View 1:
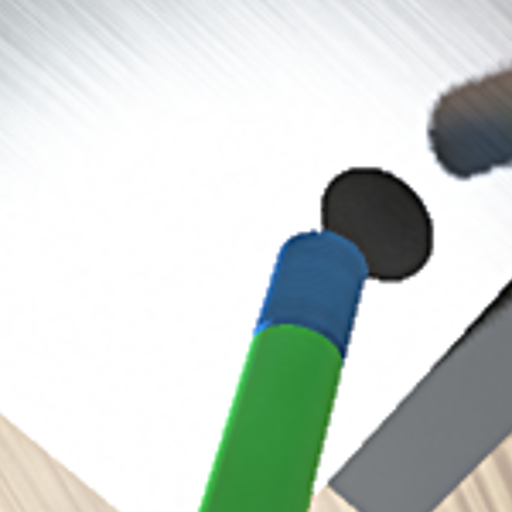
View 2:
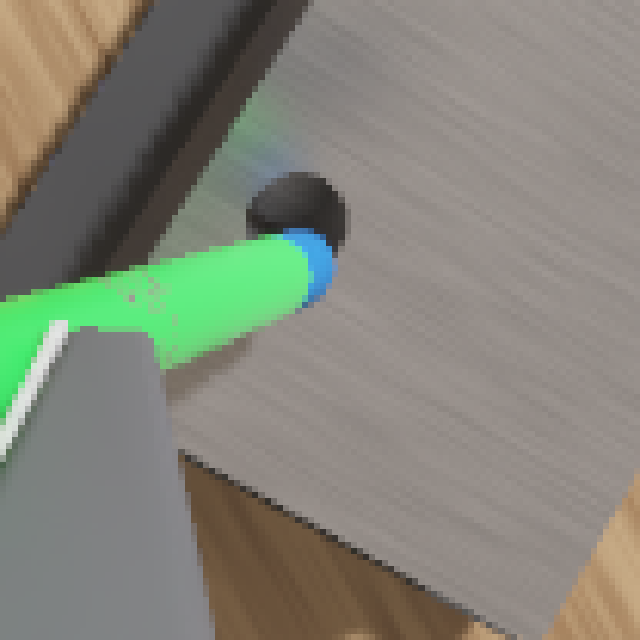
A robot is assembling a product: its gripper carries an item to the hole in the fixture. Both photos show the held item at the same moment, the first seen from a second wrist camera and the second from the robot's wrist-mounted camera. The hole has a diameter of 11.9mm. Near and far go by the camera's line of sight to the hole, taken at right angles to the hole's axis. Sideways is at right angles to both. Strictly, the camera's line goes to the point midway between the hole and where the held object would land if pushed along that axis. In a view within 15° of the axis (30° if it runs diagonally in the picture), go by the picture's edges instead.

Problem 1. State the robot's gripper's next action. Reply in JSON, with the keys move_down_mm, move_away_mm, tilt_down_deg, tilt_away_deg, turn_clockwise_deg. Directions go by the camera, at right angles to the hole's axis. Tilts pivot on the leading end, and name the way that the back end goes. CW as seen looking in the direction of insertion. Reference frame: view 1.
{"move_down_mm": 1.0, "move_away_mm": 1.5, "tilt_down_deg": -19, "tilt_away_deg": 0, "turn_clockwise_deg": 0}
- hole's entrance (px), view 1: (376, 225)
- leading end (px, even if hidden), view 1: (324, 259)
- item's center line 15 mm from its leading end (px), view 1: (292, 372)
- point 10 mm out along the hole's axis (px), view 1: (330, 269)
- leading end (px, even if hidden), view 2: (300, 267)
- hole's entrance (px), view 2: (296, 224)
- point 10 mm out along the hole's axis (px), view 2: (300, 246)
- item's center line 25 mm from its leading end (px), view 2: (242, 287)
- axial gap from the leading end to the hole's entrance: 11.7 mm
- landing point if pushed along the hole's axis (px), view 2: (295, 240)
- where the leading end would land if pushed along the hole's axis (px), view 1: (378, 208)
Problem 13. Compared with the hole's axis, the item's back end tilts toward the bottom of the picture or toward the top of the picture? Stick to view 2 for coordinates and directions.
up
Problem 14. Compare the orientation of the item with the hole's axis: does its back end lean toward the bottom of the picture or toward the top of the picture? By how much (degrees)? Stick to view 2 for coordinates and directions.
11° up
